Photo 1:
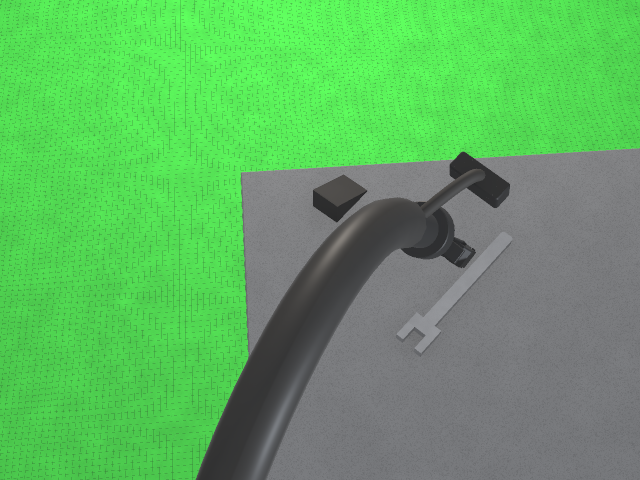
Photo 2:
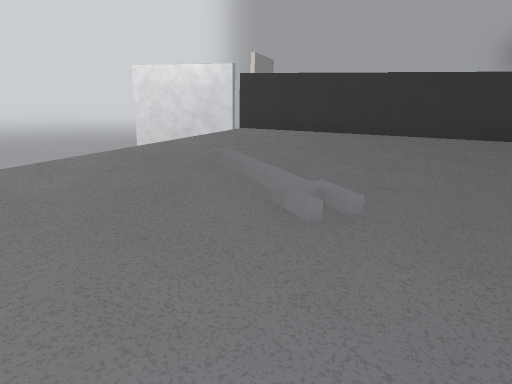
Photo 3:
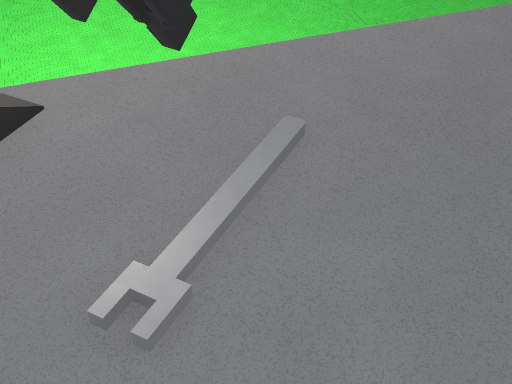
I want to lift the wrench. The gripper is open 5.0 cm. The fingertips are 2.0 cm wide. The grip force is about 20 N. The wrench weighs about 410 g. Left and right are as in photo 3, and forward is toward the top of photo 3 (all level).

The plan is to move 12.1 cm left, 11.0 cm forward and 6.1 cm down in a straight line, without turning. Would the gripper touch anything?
No
